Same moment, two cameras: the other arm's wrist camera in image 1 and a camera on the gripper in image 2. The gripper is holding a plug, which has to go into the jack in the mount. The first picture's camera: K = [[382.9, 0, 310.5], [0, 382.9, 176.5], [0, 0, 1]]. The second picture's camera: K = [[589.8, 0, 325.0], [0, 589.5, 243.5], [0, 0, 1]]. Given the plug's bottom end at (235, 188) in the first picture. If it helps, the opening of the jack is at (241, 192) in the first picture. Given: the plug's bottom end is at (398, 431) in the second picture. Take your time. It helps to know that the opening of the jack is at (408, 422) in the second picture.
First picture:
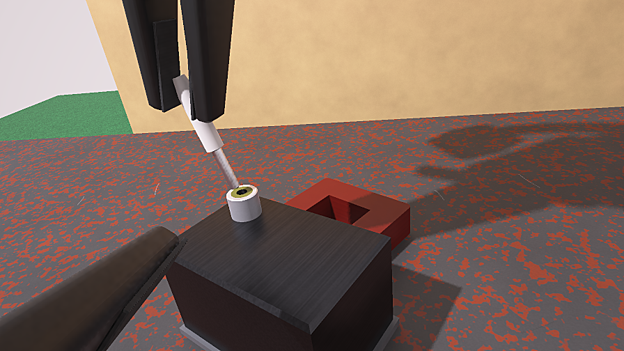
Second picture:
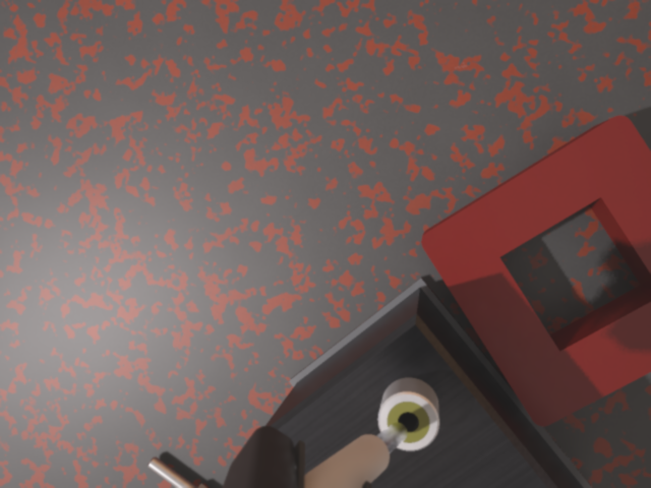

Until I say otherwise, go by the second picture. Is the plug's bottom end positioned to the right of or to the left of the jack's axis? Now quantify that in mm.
left, 1.7 mm

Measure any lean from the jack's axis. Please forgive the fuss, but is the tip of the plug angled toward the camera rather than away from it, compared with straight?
No

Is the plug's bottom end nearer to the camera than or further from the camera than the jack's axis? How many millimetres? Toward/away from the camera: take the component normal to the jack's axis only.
further, 1.2 mm

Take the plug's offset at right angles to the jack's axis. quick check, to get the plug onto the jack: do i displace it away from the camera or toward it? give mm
toward the camera, 1.2 mm
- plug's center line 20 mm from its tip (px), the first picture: (212, 143)
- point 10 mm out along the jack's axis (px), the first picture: (236, 170)
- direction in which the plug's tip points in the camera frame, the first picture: [0.36, 0.86, 0.36]
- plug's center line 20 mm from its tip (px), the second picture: (366, 457)
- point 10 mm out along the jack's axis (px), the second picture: (406, 441)
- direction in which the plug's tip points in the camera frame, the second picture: [0.39, 0.07, 0.92]
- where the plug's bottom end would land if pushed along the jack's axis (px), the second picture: (399, 426)
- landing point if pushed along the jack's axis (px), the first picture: (237, 194)

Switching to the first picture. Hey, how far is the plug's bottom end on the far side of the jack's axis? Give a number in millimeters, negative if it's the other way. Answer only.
-1.0

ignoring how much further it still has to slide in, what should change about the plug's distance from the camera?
make it farther
